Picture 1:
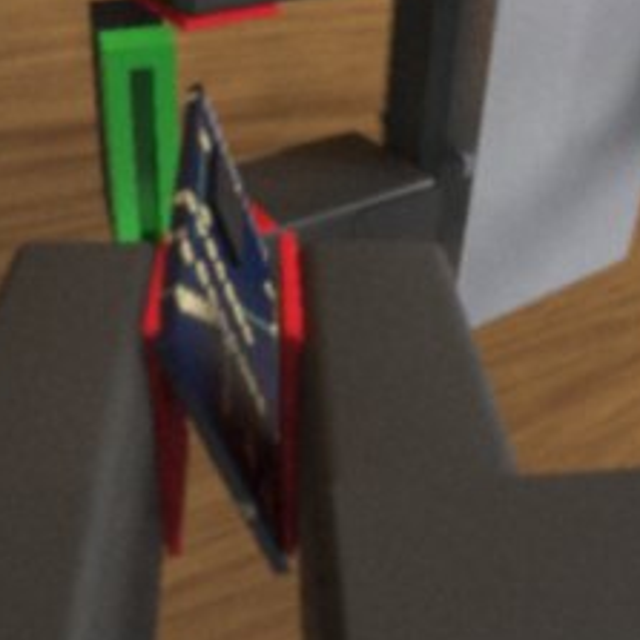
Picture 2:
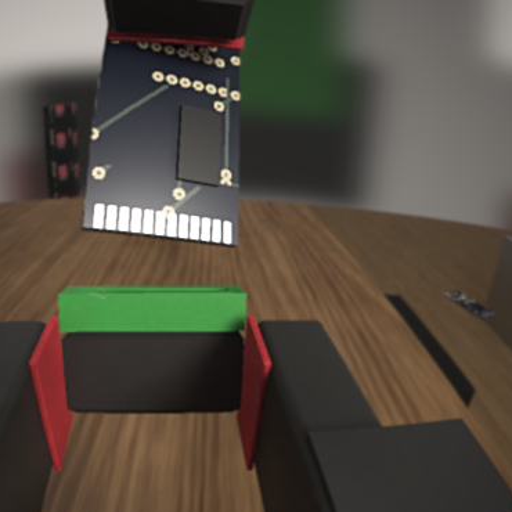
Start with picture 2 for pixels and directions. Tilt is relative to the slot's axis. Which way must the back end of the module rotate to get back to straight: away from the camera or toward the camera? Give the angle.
Toward the camera, 14°
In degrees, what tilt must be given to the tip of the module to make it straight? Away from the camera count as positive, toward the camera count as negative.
+14°
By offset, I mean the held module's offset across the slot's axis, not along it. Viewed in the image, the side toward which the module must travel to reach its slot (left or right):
Left
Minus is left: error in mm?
2 mm
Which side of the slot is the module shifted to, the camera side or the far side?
The camera side, 9 mm.
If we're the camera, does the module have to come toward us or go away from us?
away from us
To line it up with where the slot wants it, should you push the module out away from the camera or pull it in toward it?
Push out
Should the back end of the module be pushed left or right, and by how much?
Left, 3°
